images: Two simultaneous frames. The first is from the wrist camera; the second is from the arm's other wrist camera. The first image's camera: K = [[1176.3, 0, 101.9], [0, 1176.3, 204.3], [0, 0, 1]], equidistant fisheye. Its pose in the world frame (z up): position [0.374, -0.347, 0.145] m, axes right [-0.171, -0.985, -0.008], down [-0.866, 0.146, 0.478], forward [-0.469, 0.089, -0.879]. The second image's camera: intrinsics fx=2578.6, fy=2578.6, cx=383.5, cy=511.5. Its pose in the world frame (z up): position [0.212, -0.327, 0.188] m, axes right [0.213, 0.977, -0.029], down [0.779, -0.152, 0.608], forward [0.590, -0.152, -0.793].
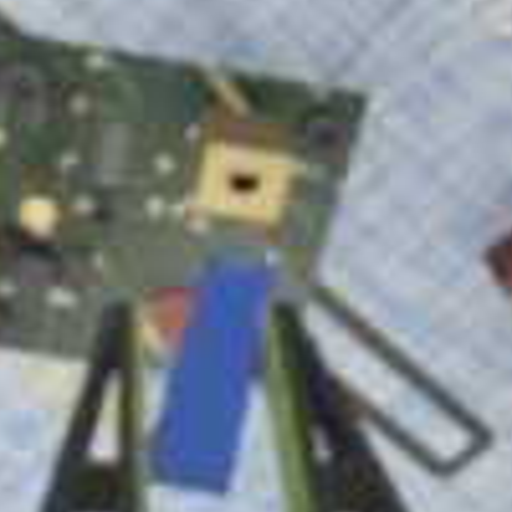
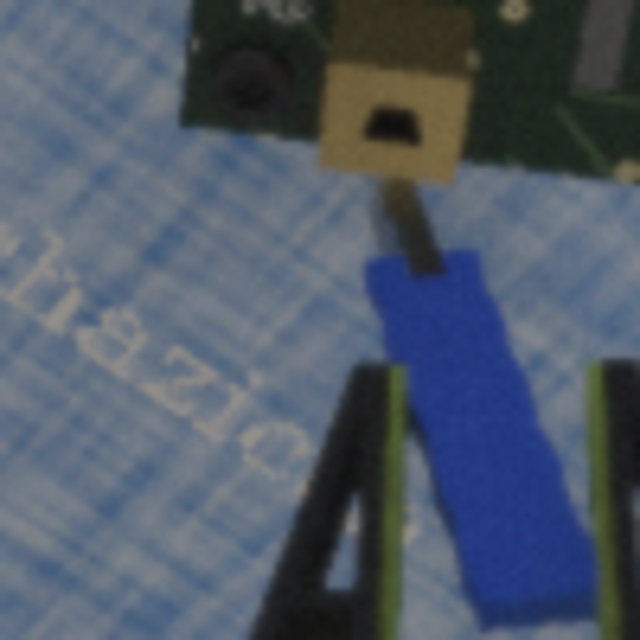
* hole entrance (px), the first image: (243, 183)
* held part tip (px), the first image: (250, 222)
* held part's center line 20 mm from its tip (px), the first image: (229, 308)
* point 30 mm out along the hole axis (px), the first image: (271, 317)
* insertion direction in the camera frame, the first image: [0.01, -0.48, 0.88]
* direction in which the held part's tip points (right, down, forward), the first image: [0.22, -0.44, 0.87]
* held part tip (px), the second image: (391, 185)
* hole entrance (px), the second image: (393, 125)
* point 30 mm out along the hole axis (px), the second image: (381, 344)
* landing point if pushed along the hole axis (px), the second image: (394, 122)
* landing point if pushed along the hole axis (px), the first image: (242, 185)
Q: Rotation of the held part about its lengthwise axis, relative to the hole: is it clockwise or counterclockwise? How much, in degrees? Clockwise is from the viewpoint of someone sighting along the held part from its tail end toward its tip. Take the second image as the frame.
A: Can't tell exactly from this view: probably between 21 deg clockwise and 11 deg counterclockwise. I'd look again from closer, or from another side.
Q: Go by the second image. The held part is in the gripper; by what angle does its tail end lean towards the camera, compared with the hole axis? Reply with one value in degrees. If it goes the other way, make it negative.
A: -1
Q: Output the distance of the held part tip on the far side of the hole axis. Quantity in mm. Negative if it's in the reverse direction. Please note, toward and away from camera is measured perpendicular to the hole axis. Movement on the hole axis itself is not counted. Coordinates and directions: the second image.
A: 0
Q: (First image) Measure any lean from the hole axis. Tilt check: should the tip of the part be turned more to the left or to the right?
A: left
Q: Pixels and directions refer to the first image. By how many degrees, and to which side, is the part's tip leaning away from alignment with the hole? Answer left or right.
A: 11 degrees, right
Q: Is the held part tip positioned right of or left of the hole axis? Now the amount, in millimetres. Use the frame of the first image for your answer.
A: 0 mm
